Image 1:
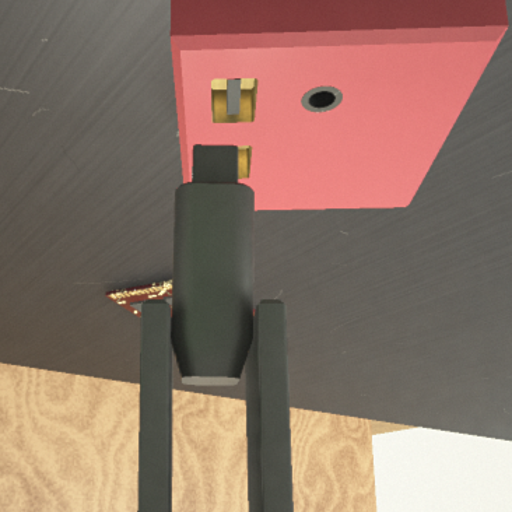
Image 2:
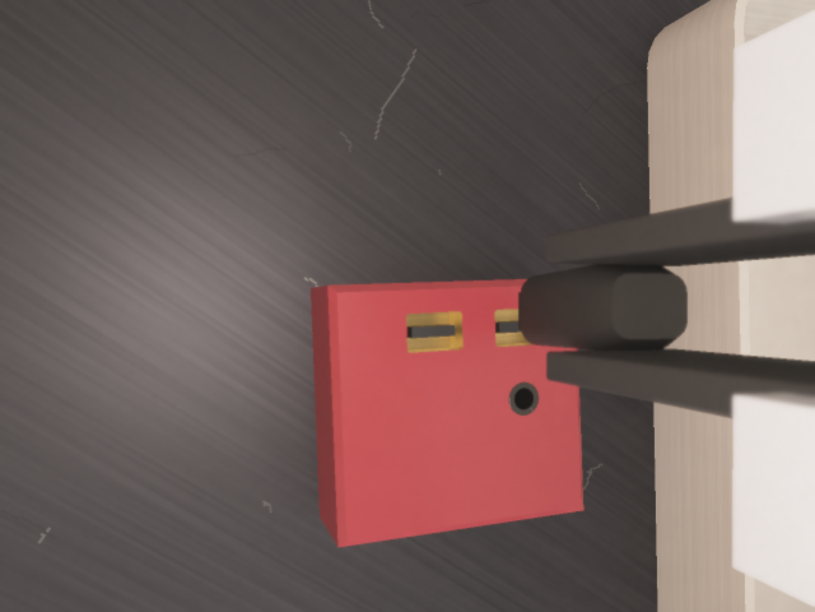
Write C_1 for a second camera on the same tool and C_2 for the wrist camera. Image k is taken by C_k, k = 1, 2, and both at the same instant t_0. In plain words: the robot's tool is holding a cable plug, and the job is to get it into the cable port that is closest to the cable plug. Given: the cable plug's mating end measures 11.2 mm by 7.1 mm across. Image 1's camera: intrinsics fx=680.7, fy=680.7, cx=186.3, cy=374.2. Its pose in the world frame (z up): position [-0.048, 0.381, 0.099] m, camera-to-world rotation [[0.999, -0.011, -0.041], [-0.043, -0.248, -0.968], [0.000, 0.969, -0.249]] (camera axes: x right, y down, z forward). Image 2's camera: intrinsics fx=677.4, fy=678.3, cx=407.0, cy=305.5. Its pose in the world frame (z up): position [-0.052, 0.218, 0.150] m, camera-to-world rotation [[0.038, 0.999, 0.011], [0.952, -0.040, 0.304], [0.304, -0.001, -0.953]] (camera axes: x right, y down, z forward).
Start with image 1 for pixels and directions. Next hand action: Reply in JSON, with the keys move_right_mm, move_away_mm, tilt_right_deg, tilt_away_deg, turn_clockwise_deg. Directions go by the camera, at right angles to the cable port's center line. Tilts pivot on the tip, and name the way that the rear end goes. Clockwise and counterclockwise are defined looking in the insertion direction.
{"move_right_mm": 3.3, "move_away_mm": -0.1, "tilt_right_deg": 2, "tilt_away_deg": -7, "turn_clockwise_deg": -2}
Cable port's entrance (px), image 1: x=233, y=101
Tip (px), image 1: x=214, y=160
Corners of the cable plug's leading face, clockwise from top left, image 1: x=192, y=143, x=238, y=144, x=234, y=174, x=192, y=174
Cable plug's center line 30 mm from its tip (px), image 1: x=210, y=341
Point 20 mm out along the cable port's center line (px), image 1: x=236, y=211
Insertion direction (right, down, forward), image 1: [0.00, -0.97, 0.25]
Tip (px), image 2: x=546, y=311
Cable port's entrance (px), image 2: x=521, y=327
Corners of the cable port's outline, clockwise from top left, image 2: x=494, y=309, x=545, y=307, x=547, y=343, x=496, y=347
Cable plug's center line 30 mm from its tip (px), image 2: x=626, y=307
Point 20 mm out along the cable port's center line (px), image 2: x=574, y=330
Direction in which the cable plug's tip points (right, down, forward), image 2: [-0.19, 0.03, 0.98]
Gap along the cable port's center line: 10.7 mm
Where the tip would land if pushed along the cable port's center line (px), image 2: x=519, y=310
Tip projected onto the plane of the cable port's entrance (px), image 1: x=213, y=103
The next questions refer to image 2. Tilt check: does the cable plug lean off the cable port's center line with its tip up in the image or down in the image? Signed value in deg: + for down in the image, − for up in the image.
1
